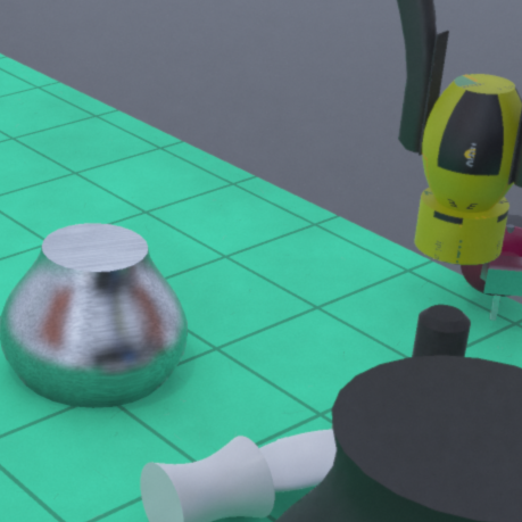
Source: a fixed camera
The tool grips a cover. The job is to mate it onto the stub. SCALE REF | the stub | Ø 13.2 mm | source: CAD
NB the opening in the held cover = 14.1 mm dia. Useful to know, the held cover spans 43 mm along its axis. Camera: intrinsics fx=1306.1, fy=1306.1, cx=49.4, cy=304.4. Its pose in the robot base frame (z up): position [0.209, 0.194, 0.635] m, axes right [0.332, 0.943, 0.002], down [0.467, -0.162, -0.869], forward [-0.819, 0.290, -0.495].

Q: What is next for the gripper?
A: It's lined up and straight, so push it straight on.
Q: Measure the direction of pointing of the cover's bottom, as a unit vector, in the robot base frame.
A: [0.01, 0.00, -1.00]
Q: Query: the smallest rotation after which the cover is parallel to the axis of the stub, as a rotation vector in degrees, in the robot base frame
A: [0, 0, 0]
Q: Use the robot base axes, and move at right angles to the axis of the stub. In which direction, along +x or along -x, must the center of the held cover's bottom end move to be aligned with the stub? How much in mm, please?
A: 0 mm
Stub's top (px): (445, 313)
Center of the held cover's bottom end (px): (457, 246)
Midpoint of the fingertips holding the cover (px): (468, 167)
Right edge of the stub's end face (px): (464, 316)
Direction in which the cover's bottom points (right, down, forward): [0.00, 0.87, 0.49]
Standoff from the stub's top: 19 mm
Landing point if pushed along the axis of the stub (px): (445, 313)
